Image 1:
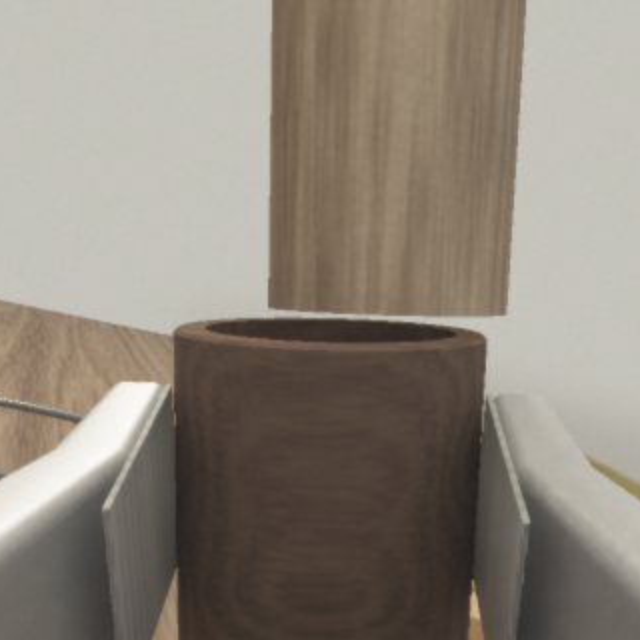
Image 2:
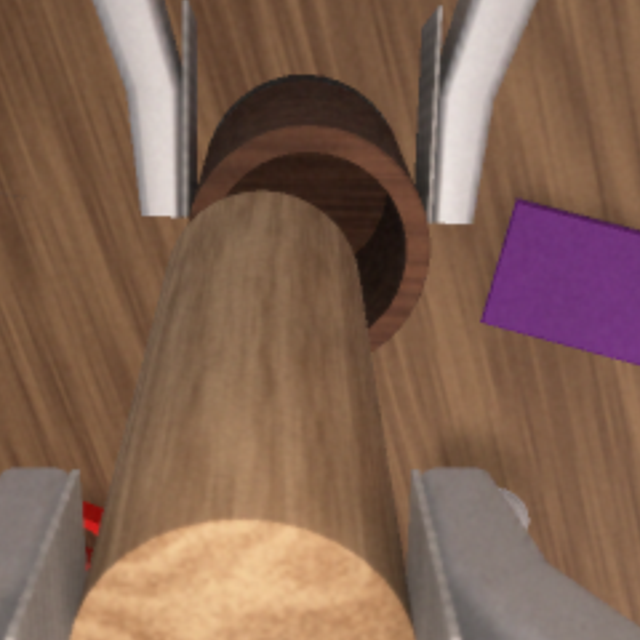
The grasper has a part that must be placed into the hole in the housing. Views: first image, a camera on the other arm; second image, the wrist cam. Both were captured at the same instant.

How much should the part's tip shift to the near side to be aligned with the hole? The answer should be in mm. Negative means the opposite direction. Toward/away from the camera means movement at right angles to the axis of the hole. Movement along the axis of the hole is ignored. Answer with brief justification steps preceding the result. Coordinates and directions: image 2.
Image 2: leading end at [262, 289], hole at [307, 254]
Image 1: leading end at [386, 310], hole at [331, 329]
Let g be the gap along the axis, d the offset away from image 2's camera, and s the offset to the right in image 2
s ≈ -6.2 mm
In image 2 it looks 4.3 mm out along the axis: 0.25 g + 0.97 d + 0.06 s = 4.3
In image 1 it looks 2.3 mm out along the axis: 1.0 g + 0.09 d = 2.3
Solving: g = 1.9 mm, d = 4.3 mm
=> 4.3

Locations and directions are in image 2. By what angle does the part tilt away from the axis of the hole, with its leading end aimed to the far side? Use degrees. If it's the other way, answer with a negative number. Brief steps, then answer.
Leading end at [262, 289]
50 mm back along its center line: [255, 439]
If it were straight, that would be at [255, 425]
The difference has a component of 14.8 px to the far side
At about 8.86 px/mm, that's 14.8 / 8.86 = 1.7 mm
Its tail end leans asin(1.7 / 50) = 2° that way, so its leading end points to the near side
=> -2

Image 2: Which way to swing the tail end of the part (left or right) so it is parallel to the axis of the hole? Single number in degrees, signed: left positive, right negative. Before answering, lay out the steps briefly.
Leading end at [262, 289]
50 mm back along its center line: [255, 439]
If it were straight, that would be at [255, 425]
The difference has a component of 0.4 px left
At about 9.51 px/mm, that's 0.4 / 9.51 = 0.0 mm
Its tail end leans asin(0.0 / 50) = 0° that way
=> 0

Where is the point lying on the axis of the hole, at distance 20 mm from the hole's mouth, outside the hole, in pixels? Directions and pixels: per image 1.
[335, 137]

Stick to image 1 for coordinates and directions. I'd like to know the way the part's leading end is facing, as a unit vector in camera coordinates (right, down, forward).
[-0.03, 0.98, 0.21]

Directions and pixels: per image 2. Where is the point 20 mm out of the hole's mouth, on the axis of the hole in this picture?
[310, 296]

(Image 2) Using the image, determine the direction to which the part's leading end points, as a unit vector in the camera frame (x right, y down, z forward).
[0.00, -0.51, 0.86]

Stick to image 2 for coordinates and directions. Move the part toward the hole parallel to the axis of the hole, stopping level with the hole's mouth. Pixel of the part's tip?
[262, 285]

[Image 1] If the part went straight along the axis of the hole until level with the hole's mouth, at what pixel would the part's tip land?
[386, 327]
